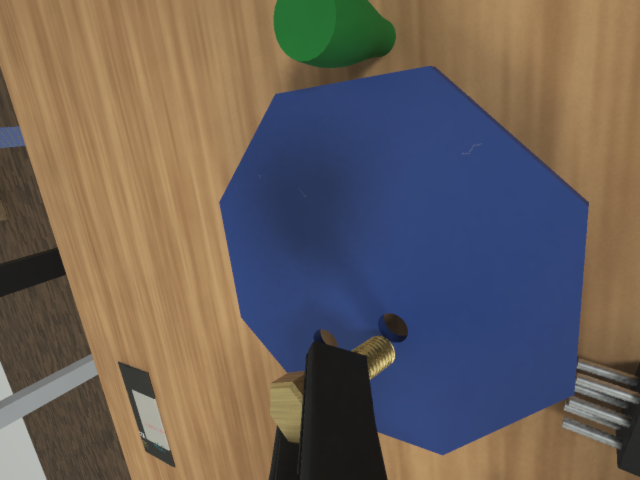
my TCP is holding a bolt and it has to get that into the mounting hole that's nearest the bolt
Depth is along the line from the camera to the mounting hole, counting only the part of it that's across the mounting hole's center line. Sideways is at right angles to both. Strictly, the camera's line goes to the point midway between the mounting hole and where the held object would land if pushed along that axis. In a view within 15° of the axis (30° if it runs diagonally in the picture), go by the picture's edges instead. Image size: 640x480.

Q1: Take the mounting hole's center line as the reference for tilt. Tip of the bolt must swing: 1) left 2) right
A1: 1
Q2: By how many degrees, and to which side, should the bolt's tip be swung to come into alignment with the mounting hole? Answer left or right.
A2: 10 degrees, left
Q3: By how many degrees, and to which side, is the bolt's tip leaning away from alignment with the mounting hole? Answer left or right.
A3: 10 degrees, right
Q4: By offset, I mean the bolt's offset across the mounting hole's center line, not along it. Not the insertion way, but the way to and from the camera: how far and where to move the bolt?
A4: 5 mm closer to the camera
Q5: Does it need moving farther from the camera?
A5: No.
